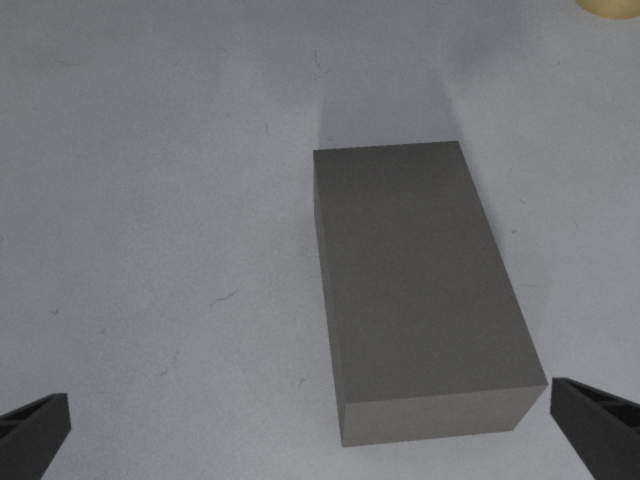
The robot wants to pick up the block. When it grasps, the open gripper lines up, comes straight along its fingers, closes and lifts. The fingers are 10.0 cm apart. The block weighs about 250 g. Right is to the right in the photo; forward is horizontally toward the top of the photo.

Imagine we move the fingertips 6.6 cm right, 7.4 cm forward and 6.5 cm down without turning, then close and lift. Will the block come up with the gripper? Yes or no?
No

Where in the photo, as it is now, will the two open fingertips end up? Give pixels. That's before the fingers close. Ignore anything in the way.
[358, 284] and [618, 277]

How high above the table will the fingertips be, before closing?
2.5 cm
